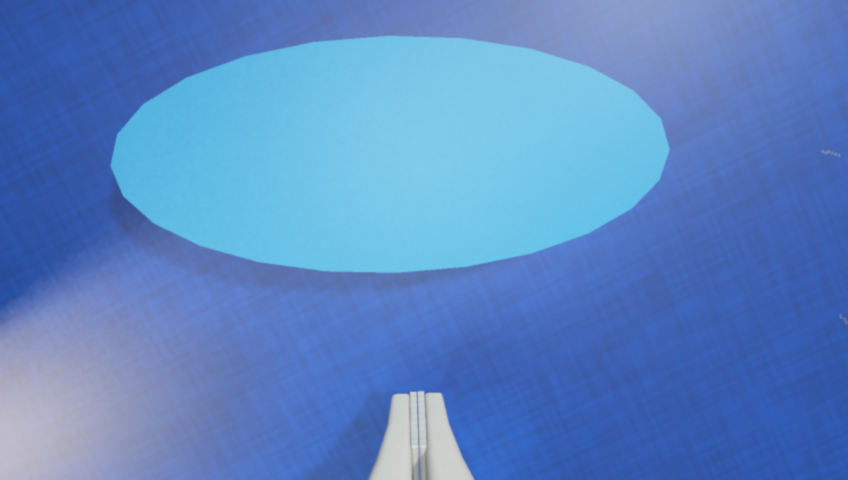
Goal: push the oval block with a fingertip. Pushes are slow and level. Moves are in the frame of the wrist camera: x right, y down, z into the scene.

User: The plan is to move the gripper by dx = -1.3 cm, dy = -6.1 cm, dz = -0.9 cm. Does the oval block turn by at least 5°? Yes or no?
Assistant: Yes

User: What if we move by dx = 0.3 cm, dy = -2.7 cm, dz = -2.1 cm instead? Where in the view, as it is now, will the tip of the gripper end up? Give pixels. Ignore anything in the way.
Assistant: (431, 302)

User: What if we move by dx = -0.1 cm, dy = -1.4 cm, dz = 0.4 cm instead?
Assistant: (411, 343)
